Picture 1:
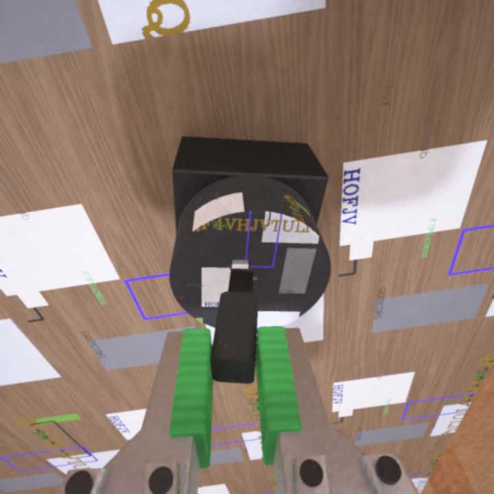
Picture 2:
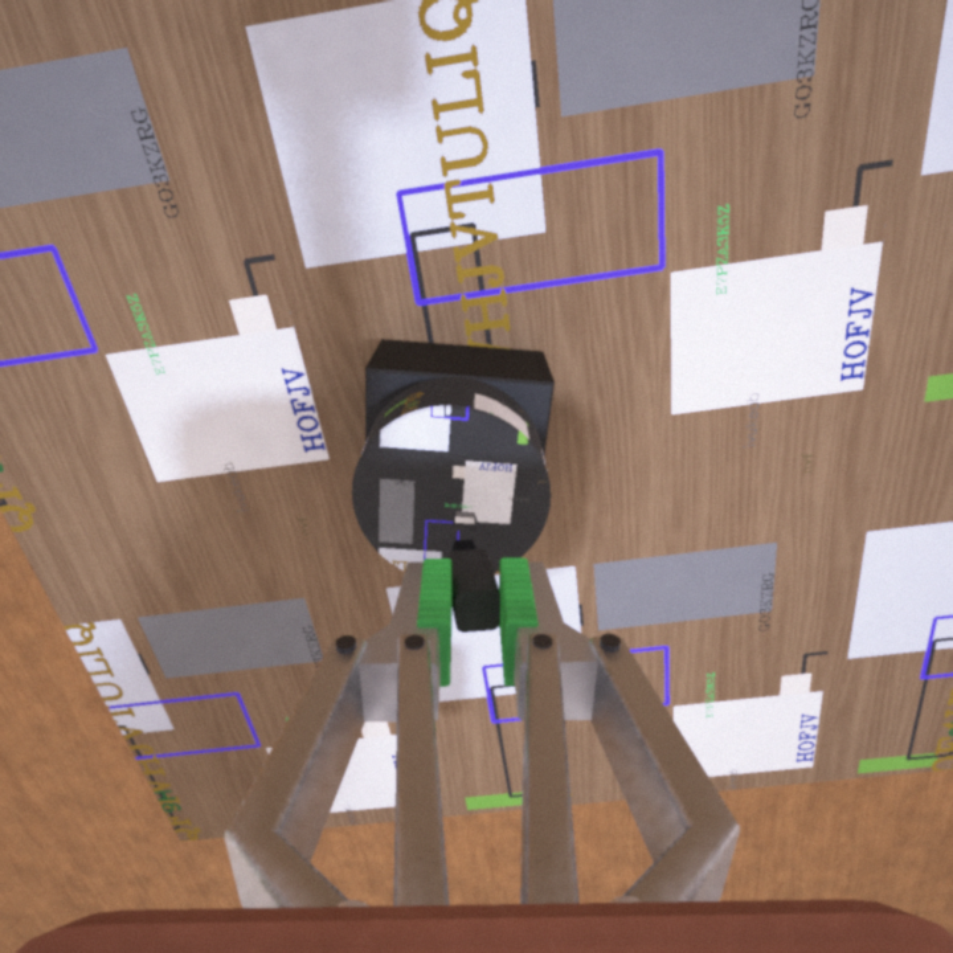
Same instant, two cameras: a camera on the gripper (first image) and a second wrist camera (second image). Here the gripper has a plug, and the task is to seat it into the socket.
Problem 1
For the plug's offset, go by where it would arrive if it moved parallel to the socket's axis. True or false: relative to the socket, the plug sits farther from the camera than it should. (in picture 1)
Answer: False

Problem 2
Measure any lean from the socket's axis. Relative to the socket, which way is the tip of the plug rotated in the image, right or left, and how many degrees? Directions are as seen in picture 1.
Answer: Right, 7 degrees

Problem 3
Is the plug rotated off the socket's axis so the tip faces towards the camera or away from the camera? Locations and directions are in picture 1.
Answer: towards

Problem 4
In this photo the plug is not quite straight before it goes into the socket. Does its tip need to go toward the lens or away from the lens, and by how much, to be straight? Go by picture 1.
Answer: Away from the lens, 4°

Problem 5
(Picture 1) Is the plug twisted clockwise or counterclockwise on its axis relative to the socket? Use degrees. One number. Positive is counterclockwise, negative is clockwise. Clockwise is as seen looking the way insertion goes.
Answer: 4
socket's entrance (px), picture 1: (240, 267)
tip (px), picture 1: (242, 277)
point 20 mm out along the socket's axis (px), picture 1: (243, 305)
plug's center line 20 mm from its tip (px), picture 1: (237, 324)
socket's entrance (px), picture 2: (464, 521)
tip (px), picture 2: (464, 549)
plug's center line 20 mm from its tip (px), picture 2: (471, 581)
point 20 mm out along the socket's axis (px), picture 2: (463, 554)
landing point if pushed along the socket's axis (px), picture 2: (464, 532)
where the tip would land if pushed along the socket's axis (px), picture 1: (240, 258)

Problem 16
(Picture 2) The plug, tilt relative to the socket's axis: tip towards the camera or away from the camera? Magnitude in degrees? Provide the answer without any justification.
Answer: 5° away
